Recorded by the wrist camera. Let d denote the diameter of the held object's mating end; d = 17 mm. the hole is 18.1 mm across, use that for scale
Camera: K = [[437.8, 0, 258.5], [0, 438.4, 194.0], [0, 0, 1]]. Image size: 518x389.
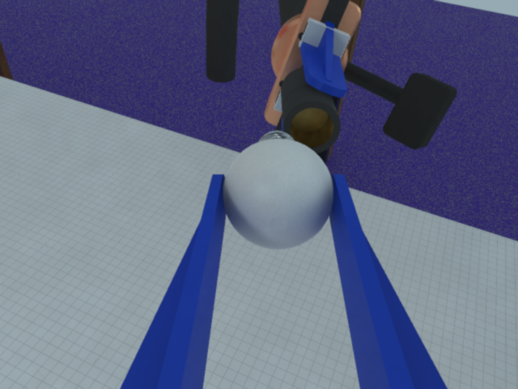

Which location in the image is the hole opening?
(311, 128)
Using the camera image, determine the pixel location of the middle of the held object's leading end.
(276, 148)
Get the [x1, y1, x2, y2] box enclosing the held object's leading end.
[258, 131, 294, 164]
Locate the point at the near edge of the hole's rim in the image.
(309, 108)
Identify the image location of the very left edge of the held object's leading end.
(258, 150)
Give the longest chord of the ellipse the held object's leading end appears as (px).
37 px
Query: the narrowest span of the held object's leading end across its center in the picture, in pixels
34 px
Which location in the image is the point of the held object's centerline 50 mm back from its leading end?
(278, 210)
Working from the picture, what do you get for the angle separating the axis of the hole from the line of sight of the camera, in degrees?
24.0°
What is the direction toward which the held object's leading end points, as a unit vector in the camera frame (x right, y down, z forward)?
[0.02, -0.49, 0.87]
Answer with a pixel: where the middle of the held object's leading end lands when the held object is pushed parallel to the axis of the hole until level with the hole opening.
(276, 143)
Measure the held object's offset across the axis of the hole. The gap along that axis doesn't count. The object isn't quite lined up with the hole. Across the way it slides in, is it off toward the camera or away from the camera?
away
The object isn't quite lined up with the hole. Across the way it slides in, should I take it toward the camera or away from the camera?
toward
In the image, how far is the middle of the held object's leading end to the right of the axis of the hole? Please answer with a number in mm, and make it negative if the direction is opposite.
-15.5
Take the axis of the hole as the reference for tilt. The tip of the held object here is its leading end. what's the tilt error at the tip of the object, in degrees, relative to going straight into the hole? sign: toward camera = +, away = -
-2.5°
